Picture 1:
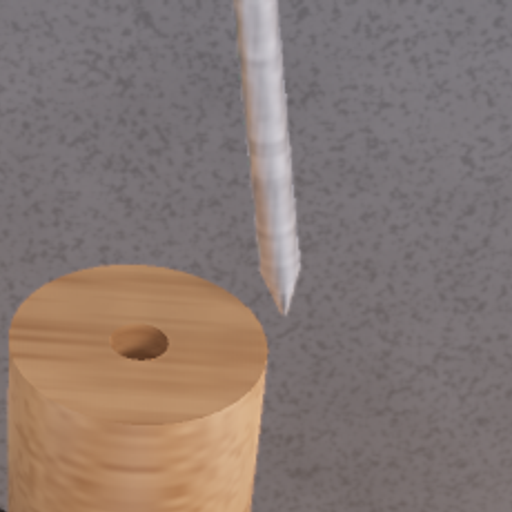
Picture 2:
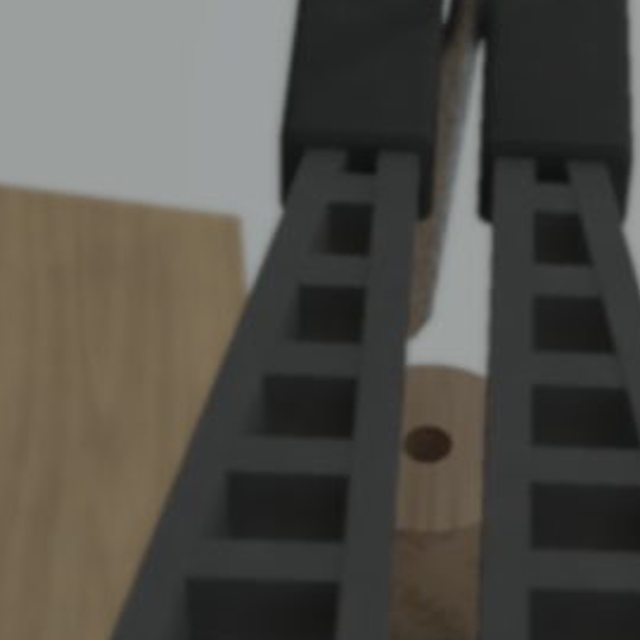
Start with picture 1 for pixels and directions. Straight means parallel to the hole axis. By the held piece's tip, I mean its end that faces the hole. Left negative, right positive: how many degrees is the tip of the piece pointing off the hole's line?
9°

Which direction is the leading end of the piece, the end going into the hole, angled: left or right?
right

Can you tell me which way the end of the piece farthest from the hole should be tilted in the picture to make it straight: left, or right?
Right

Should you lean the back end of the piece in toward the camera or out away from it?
away

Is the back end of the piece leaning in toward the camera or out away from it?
toward

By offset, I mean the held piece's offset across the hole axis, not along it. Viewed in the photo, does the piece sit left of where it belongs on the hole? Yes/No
No

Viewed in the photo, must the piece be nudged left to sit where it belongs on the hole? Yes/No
Yes

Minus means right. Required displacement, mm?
9.0 mm

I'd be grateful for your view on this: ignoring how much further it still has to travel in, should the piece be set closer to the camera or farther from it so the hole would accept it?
closer

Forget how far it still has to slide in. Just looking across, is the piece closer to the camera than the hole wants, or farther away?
farther away
